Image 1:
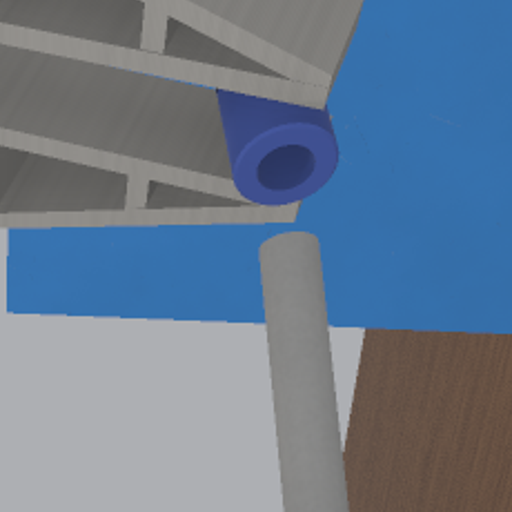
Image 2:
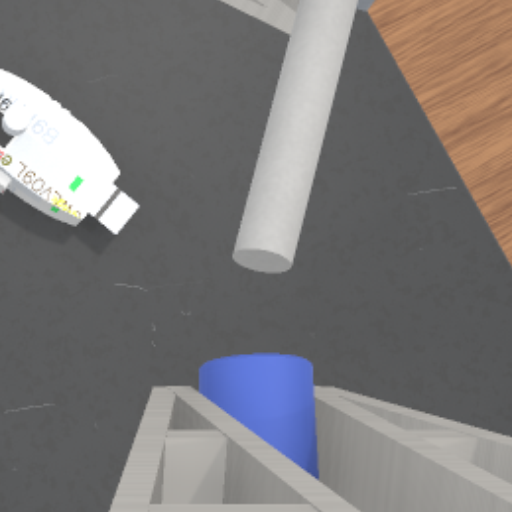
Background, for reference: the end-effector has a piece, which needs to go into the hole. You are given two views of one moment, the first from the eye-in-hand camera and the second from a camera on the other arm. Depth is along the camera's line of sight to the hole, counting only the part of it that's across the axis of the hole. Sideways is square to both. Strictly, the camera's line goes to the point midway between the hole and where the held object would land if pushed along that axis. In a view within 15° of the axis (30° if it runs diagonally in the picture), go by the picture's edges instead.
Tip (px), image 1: (288, 246)
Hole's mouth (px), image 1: (285, 168)
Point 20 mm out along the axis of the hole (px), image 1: (312, 284)
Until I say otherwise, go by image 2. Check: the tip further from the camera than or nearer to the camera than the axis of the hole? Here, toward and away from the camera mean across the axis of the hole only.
Nearer
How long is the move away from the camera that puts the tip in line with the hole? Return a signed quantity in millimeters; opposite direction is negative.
1.1
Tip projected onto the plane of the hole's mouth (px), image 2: (266, 362)
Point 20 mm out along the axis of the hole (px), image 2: (247, 209)
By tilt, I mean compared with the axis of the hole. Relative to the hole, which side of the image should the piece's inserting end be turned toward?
Right
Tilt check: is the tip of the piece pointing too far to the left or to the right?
left
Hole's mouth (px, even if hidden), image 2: (254, 364)
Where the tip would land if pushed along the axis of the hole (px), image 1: (272, 174)
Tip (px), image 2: (261, 261)
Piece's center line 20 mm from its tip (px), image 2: (298, 116)
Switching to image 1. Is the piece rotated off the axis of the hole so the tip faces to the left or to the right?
Right
